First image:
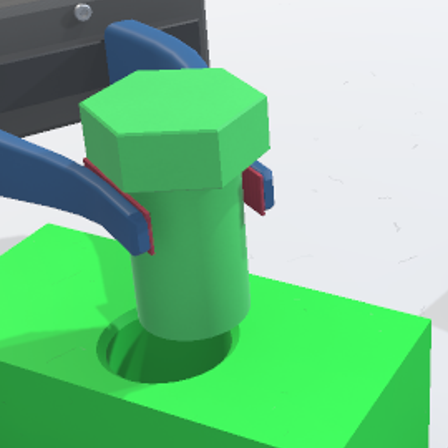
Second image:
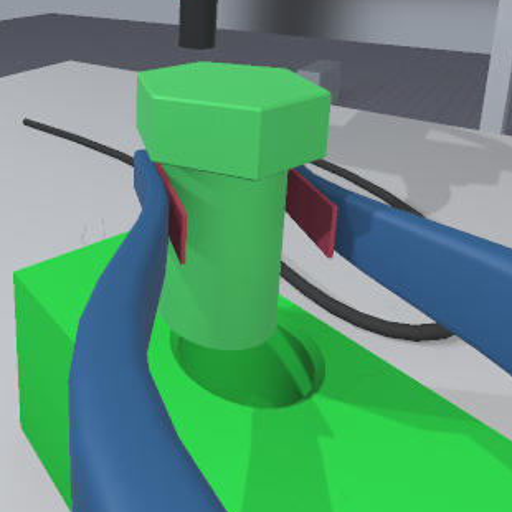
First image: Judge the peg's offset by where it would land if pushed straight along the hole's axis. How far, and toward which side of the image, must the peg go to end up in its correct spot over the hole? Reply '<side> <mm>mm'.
left 6.9mm

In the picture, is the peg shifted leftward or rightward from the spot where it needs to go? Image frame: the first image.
It's shifted rightward.
